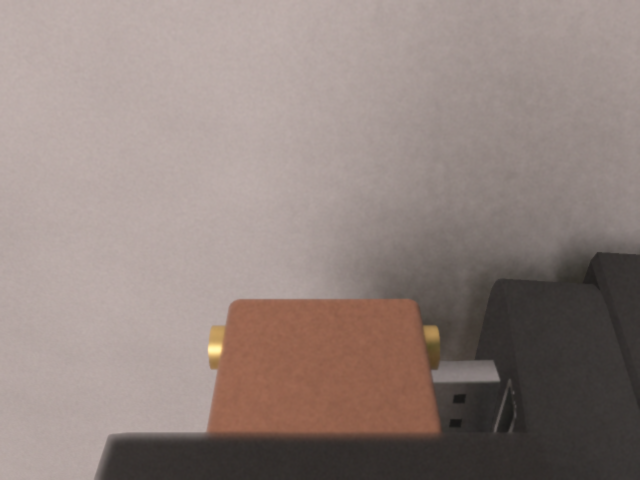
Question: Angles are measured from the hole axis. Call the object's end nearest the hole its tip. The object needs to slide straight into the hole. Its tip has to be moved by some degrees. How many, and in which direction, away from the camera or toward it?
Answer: 4 degrees, toward the camera.
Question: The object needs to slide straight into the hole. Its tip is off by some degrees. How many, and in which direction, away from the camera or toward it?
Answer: 4 degrees, away from the camera.
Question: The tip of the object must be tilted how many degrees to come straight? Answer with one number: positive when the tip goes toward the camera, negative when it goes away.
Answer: +4°
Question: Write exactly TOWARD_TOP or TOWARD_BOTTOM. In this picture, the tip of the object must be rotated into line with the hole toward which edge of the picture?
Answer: TOWARD_BOTTOM
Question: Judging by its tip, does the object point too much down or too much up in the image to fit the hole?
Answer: up
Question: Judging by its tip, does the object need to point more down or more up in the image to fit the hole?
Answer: down
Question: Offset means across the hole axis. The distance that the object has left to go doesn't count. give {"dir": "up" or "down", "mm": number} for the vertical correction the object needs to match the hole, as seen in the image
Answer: {"dir": "down", "mm": 3.7}
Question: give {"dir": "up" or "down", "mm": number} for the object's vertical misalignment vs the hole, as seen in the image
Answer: {"dir": "up", "mm": 3.7}
